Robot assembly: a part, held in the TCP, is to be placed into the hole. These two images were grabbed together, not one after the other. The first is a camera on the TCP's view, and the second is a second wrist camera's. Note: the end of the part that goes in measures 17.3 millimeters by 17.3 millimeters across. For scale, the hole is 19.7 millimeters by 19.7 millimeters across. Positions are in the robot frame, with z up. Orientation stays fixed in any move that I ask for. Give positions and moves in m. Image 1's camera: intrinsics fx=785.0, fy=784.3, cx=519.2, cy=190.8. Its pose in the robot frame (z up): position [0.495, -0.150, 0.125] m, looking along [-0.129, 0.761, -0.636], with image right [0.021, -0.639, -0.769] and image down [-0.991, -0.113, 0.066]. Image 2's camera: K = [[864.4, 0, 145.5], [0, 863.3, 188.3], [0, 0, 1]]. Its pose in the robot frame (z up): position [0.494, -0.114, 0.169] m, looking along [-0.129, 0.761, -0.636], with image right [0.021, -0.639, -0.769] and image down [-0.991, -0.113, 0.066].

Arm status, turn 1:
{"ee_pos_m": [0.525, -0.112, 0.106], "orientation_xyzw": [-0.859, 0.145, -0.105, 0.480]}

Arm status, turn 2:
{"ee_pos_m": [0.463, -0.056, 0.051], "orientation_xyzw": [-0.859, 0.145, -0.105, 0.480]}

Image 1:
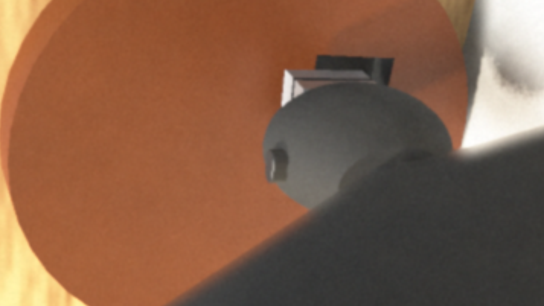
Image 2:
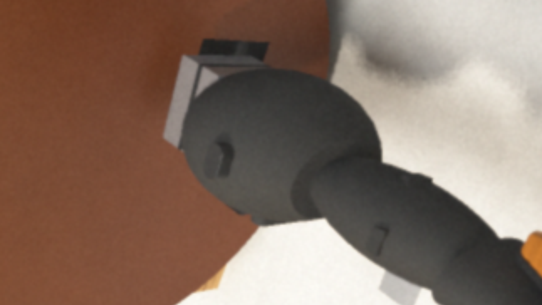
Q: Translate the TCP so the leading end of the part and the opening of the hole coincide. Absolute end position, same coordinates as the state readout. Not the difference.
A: [0.465, -0.051, 0.041]
